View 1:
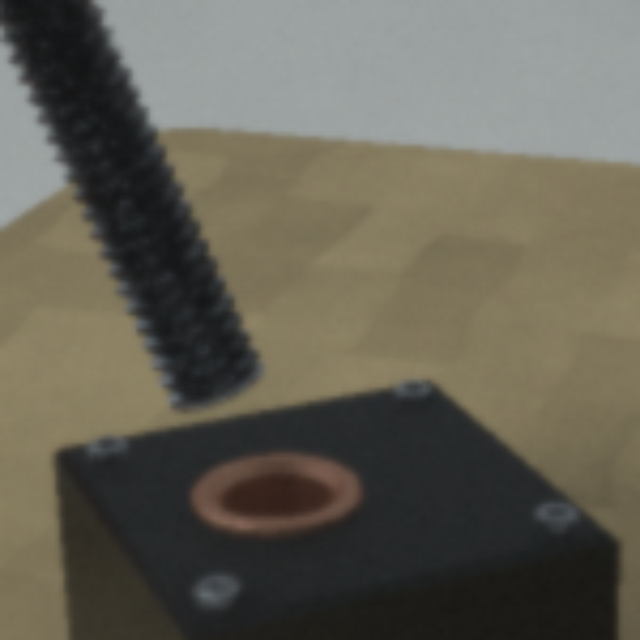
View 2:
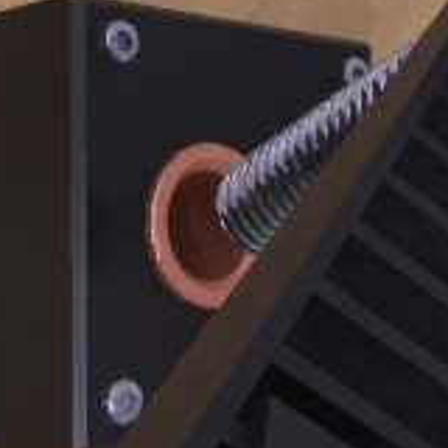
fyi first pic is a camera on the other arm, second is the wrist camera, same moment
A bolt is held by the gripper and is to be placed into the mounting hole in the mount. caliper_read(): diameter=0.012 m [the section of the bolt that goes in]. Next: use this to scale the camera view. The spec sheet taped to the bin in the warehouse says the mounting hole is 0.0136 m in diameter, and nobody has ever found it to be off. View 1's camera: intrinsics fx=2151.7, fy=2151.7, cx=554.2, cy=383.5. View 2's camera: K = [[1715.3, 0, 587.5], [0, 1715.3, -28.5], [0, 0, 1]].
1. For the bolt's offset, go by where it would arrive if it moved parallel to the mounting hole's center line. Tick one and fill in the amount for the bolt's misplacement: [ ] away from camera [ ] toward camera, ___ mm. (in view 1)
Toward camera, 2 mm
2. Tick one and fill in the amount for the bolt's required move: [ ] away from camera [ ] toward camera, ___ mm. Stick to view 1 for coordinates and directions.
Away from camera, 2 mm
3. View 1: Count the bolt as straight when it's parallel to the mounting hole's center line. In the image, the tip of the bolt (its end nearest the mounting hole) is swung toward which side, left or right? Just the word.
right
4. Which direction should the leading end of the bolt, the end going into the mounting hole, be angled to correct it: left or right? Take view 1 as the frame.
left
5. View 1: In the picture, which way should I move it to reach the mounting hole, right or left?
right
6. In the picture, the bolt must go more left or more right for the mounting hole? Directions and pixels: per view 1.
More right
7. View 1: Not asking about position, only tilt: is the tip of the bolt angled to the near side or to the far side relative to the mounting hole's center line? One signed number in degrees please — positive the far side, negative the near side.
-4
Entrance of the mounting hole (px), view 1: (277,488)
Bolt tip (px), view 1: (219,389)
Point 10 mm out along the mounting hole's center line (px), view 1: (273,411)
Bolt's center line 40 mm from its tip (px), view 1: (70,65)
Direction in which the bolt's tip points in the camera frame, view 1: [0.35, 0.87, 0.35]
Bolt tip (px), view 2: (261,209)
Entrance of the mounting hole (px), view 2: (216,224)
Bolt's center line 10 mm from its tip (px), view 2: (302,182)
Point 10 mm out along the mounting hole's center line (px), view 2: (276,215)
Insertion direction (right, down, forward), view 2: [-0.82, 0.18, 0.54]
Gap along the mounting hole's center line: 14 mm
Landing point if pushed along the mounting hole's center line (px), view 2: (176,222)
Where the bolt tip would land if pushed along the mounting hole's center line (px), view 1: (224,499)
